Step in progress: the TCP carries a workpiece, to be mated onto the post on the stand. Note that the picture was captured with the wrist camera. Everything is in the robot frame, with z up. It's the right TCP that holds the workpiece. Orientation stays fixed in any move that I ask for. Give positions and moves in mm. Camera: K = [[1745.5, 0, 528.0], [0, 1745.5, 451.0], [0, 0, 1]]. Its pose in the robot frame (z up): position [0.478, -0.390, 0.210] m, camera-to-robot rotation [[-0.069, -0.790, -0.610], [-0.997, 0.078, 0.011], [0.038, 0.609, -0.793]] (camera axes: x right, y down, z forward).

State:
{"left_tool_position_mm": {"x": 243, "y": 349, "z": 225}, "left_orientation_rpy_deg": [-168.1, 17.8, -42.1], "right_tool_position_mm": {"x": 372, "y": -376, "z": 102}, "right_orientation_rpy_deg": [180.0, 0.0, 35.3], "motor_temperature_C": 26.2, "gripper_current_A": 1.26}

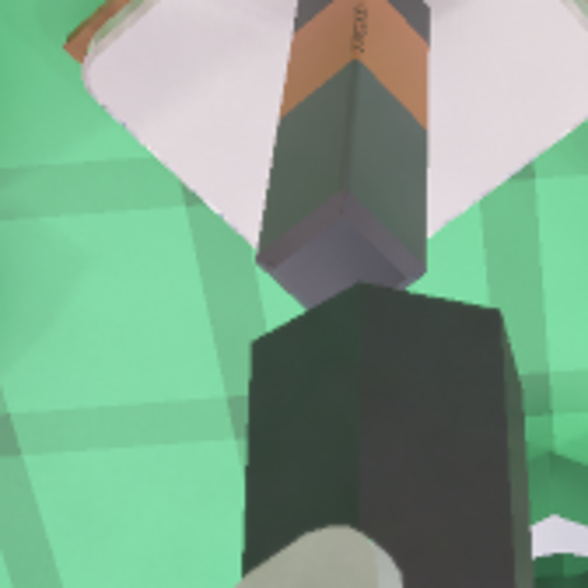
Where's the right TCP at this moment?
{"x": 372, "y": -376, "z": 102}

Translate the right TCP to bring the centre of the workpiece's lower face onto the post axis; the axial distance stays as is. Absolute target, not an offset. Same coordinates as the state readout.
{"x": 374, "y": -371, "z": 102}
